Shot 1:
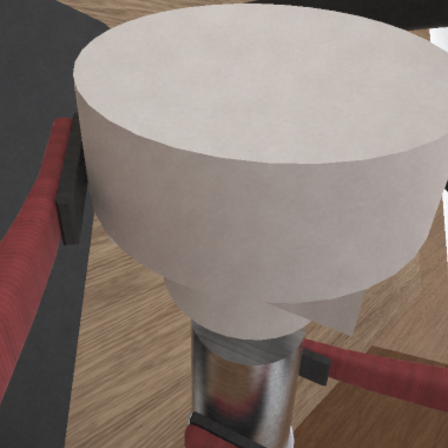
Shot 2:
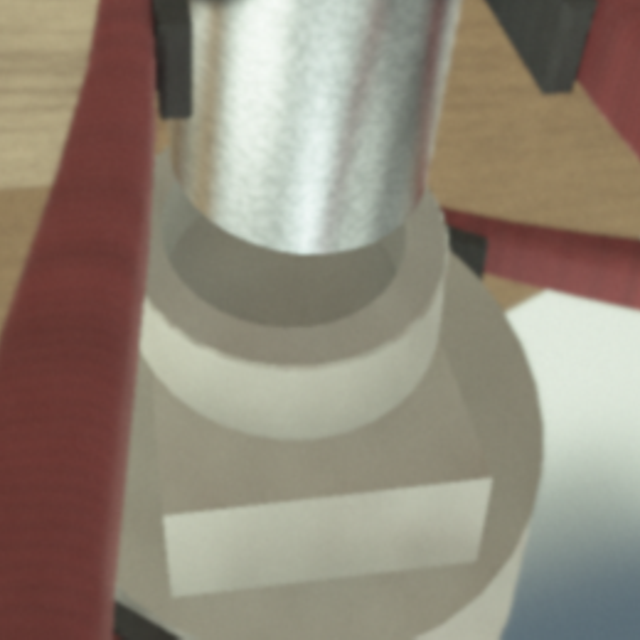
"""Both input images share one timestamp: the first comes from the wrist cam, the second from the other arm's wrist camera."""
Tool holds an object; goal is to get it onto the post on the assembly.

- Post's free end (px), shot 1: (247, 313)
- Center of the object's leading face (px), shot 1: (244, 267)
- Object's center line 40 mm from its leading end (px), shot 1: (259, 94)
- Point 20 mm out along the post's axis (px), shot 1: (252, 242)
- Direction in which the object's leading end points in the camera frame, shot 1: [0.01, 0.86, 0.51]
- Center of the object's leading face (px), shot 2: (281, 221)
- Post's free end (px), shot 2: (296, 147)
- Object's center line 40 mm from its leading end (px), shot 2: (280, 445)
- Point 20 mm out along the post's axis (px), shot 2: (284, 280)
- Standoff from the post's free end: 12 mm
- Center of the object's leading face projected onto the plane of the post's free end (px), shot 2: (288, 136)
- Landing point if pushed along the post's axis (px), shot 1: (241, 309)
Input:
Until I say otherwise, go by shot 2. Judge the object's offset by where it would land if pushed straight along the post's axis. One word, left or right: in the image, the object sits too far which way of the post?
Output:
left
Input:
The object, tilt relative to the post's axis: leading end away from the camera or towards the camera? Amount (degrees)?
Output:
Away, 1°
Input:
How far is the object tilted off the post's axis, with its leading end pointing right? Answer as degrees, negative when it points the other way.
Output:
-3
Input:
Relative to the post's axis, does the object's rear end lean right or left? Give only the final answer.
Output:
Right
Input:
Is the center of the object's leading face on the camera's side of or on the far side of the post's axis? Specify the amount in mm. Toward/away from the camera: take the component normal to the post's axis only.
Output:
Far side, 1 mm
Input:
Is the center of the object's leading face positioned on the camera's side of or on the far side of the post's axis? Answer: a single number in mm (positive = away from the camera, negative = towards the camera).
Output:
+1
